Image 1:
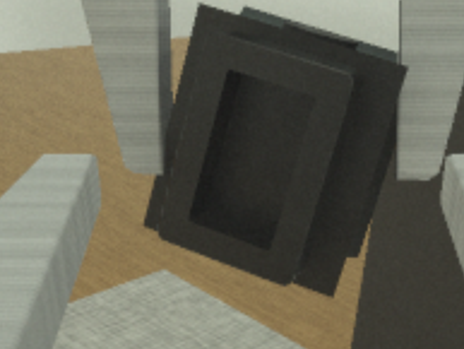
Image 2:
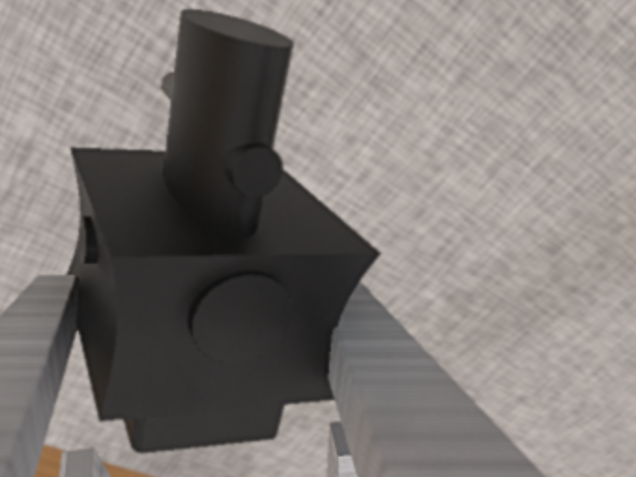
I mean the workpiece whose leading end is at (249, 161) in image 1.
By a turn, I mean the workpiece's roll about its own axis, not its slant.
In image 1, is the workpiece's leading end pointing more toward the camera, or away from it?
toward
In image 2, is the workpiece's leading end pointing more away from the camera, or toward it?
away
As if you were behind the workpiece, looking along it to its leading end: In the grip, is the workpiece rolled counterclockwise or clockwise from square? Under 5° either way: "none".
counterclockwise
